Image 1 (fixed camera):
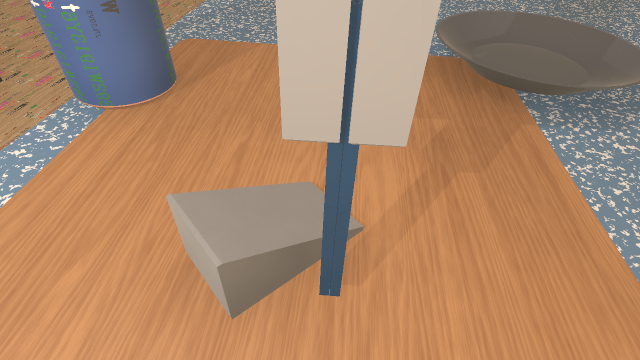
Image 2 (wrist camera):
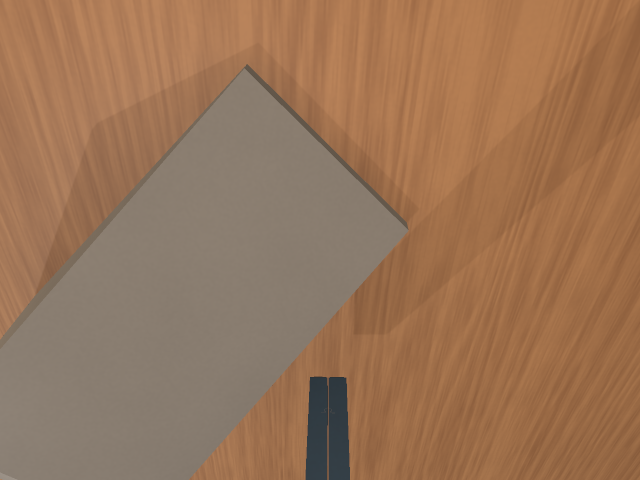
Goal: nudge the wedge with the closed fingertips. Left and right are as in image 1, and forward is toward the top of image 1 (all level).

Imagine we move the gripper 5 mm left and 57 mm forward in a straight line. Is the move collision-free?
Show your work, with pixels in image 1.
Path of the gripper's tip: (329, 281) to (317, 184)
Height above the table: 12 mm to 12 mm
After 12 mm, a finger hits the wedge at (319, 237).
Answer: No.
